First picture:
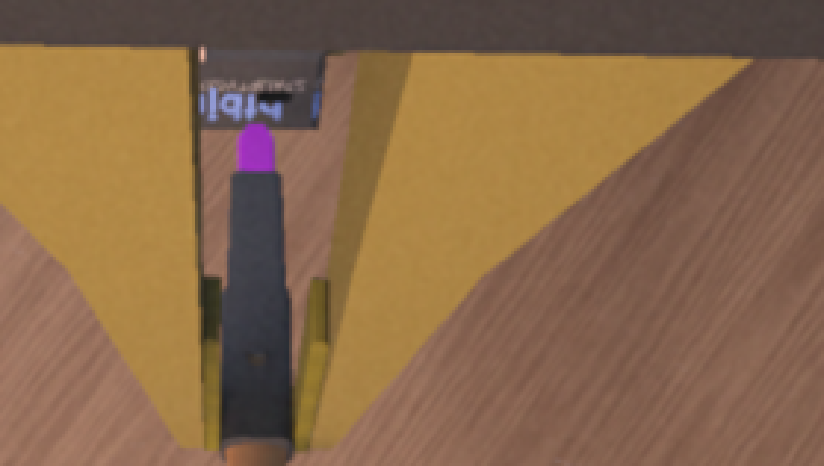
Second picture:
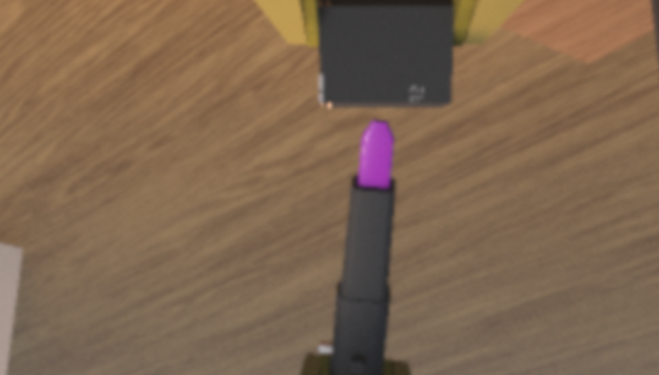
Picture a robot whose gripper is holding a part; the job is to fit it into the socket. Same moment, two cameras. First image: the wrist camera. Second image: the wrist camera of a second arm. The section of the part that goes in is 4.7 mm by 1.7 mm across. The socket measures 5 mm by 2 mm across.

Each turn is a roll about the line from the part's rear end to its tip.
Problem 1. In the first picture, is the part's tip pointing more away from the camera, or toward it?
away
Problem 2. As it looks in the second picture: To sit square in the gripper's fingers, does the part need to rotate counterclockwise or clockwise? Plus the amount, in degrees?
0 degrees
